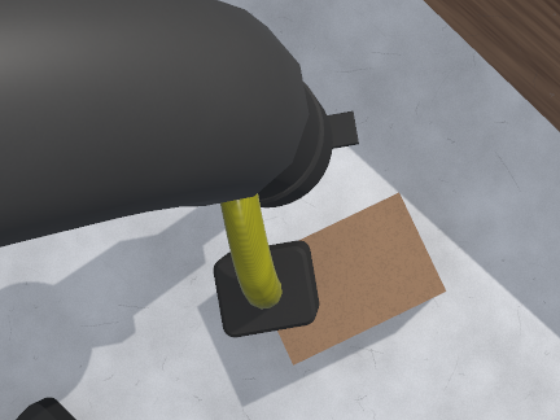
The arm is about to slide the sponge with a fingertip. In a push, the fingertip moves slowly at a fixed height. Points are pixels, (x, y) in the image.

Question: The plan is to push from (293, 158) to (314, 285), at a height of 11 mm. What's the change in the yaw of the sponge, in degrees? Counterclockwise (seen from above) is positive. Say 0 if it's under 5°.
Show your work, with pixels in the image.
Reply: In the image, it goes mostly down.
The center of mass is at (348, 276).
The push's line passes left of the center of mass.
Pushing down, left of the center of mass, turns it counterclockwise.
Answer: 24
